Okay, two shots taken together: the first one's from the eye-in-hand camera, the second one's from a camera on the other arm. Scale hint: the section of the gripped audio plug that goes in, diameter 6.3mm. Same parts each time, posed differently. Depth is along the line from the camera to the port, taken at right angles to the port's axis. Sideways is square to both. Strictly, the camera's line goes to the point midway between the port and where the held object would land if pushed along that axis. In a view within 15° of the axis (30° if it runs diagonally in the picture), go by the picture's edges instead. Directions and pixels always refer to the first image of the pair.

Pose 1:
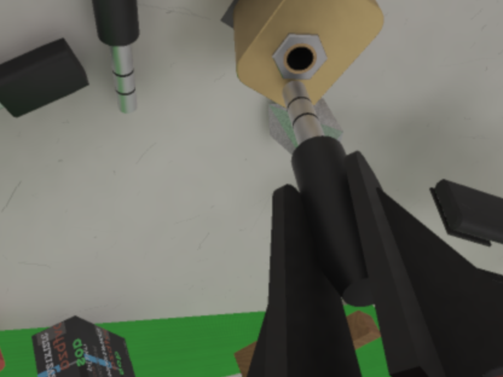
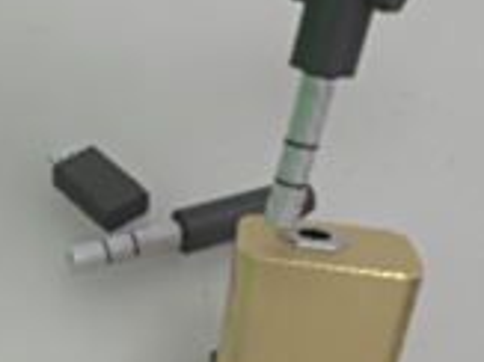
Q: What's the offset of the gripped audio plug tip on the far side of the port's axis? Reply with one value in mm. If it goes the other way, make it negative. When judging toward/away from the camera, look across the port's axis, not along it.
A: 7.3
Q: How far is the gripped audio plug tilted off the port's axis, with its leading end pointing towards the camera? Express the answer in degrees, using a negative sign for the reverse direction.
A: -1
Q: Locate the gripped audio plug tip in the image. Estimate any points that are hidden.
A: [293, 89]
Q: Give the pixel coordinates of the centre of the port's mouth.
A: [300, 58]
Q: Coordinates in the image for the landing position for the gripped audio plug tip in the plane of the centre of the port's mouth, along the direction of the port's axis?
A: [292, 86]

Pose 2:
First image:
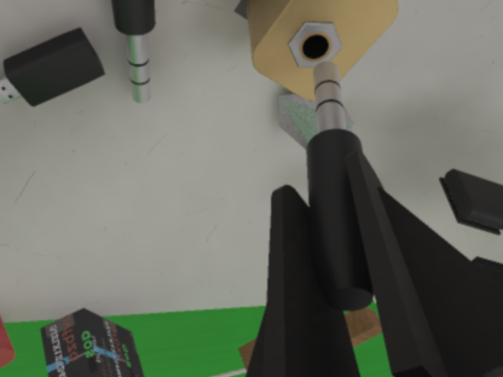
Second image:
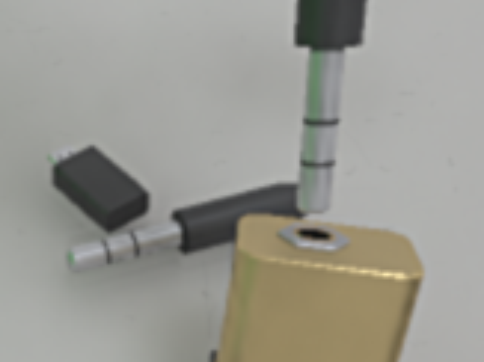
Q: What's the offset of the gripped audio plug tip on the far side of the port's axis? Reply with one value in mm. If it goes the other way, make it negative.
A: 3.8
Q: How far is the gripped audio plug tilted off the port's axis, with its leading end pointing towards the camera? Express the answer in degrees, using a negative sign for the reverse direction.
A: 2
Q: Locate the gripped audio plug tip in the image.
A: [325, 69]
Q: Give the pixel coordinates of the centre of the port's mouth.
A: [315, 46]
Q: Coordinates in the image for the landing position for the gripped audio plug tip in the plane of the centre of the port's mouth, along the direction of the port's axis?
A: [322, 58]

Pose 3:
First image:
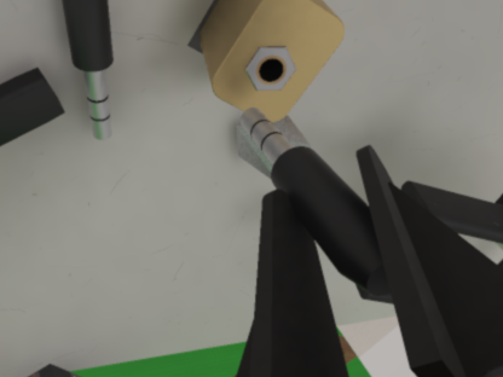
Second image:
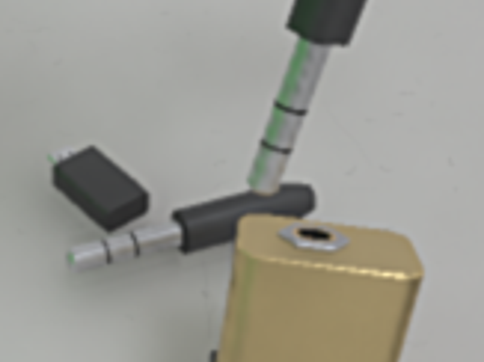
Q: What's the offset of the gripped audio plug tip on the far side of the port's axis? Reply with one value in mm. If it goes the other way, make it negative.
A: 6.2
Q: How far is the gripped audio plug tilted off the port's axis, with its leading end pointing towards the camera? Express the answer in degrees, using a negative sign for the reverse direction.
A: -1
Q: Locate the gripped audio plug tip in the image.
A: [250, 117]
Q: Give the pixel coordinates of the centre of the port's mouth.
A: [271, 70]
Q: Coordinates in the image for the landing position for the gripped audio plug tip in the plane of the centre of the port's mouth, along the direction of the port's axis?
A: [245, 104]

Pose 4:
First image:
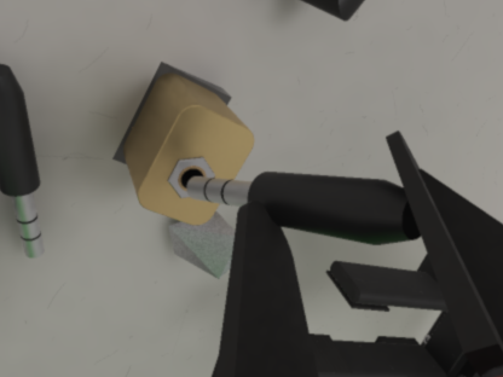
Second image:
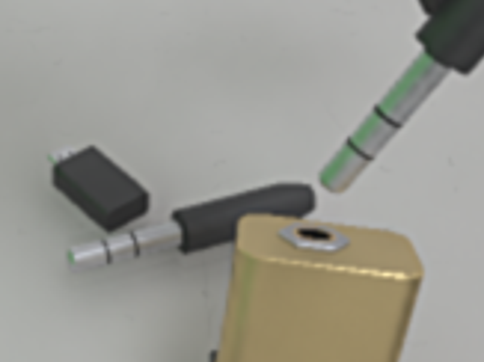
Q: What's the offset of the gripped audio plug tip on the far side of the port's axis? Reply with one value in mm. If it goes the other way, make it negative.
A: -2.5
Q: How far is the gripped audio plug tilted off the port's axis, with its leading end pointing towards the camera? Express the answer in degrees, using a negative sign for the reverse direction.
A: -9
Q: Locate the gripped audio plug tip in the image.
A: [194, 187]
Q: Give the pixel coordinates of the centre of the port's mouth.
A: [192, 179]
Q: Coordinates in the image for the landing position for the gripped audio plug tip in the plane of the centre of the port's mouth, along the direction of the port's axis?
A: [186, 173]
